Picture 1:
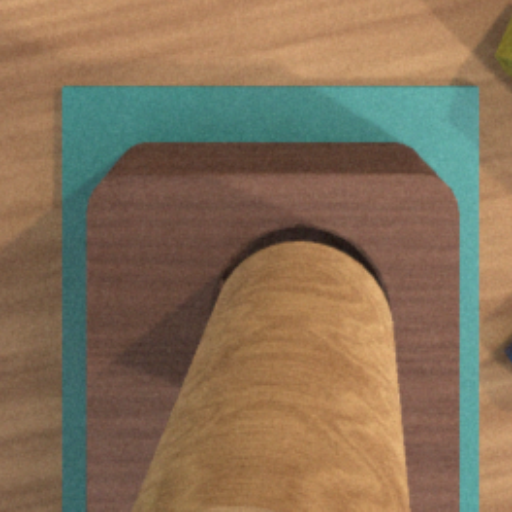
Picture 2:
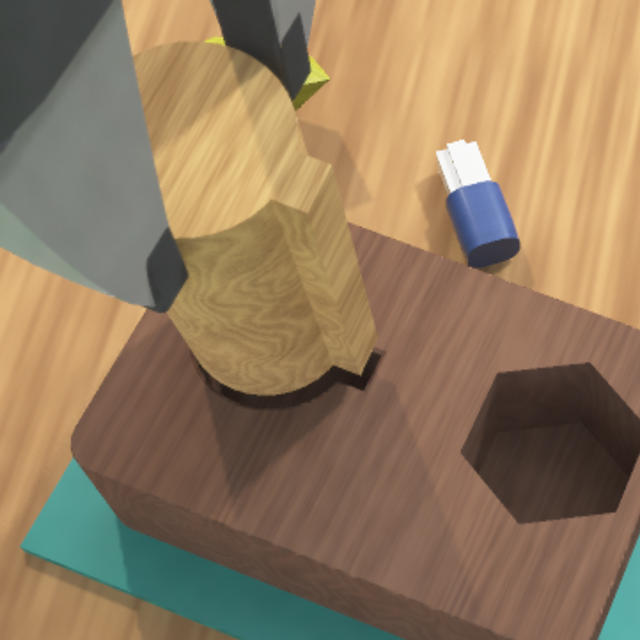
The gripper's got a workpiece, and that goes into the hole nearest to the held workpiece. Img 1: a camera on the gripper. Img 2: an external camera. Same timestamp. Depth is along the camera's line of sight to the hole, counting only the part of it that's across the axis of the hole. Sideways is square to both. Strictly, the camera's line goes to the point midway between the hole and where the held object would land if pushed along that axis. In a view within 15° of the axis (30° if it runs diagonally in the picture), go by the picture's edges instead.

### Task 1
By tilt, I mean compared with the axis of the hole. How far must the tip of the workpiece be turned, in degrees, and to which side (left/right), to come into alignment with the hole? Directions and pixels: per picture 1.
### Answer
6.9 degrees, left
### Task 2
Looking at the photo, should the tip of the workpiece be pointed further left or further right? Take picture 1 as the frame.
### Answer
It should be pointed further left.
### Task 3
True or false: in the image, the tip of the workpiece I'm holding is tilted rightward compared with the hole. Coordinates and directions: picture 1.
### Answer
True
